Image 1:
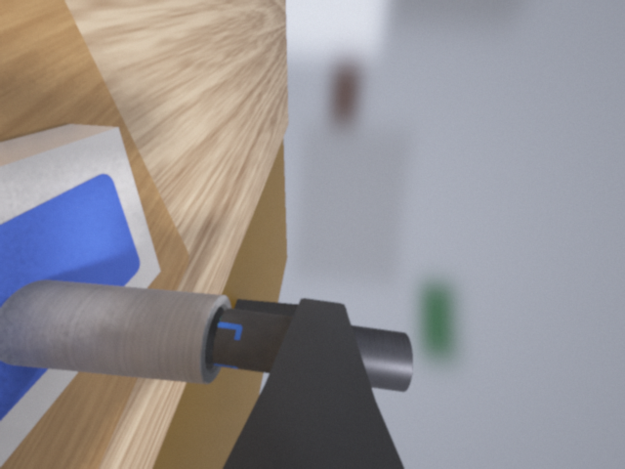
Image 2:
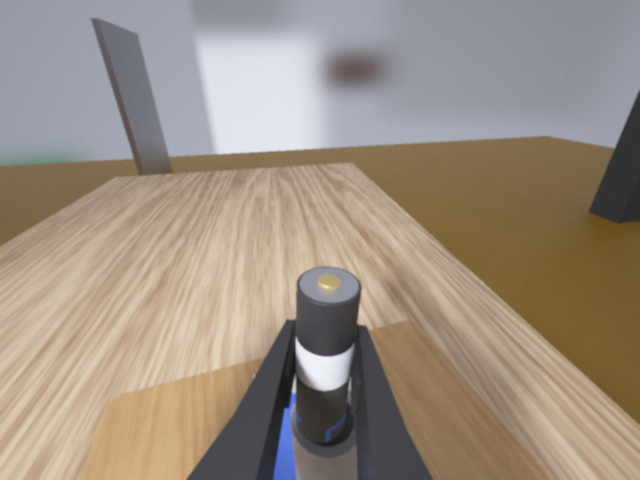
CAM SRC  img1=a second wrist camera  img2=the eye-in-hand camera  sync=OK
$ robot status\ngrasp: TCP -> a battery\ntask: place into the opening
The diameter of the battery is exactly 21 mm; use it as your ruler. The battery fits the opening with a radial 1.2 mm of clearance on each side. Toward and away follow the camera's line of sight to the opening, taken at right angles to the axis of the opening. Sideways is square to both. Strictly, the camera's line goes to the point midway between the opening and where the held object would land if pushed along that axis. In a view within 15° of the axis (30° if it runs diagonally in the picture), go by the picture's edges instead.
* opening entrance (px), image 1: (218, 337)
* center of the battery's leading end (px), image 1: (221, 336)
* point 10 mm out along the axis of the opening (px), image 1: (243, 339)
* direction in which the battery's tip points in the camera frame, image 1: [-0.99, -0.14, 0.01]
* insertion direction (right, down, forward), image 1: [-1.00, -0.08, 0.04]
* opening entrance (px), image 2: (327, 416)
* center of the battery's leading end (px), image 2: (319, 417)
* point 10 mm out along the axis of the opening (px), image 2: (327, 401)
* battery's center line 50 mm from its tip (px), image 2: (325, 330)
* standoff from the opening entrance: 2 mm
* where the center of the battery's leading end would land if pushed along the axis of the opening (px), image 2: (320, 420)
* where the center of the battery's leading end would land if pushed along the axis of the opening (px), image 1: (215, 335)

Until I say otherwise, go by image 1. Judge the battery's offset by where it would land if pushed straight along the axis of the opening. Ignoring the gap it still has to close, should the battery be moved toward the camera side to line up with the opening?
No

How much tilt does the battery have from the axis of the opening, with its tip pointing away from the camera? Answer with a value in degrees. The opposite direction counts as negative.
-3
